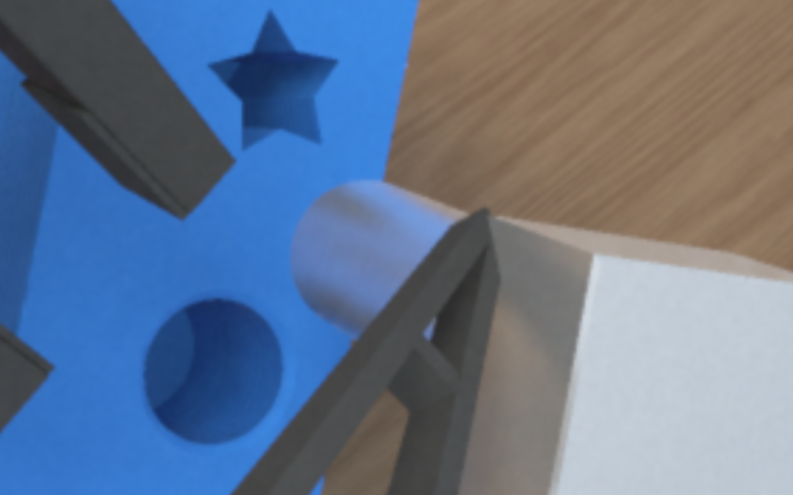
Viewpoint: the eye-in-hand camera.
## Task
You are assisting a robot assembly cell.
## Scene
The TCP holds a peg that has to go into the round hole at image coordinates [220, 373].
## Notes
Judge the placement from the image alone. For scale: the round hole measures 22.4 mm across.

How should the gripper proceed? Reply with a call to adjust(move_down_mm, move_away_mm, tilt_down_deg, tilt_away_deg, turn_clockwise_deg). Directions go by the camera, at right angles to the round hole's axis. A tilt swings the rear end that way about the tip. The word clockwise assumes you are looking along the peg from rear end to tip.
adjust(21.6, -8.2, -8, 10, 0)
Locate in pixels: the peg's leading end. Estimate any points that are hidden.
[361, 253]
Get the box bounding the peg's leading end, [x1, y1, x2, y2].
[300, 192, 419, 314]
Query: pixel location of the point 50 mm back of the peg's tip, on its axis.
[497, 323]
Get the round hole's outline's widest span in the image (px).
148 px
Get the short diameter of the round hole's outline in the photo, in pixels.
137 px
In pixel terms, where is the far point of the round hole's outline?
[286, 384]
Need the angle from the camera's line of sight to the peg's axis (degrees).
21°
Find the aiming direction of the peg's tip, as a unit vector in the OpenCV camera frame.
[-0.52, -0.24, 0.82]
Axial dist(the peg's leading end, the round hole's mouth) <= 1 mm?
No
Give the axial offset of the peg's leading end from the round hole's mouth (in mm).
18.9 mm
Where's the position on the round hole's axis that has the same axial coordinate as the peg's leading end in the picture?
[280, 390]
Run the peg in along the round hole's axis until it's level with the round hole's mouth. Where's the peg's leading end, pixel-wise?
[297, 244]
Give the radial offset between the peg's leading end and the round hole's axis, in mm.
23.1 mm
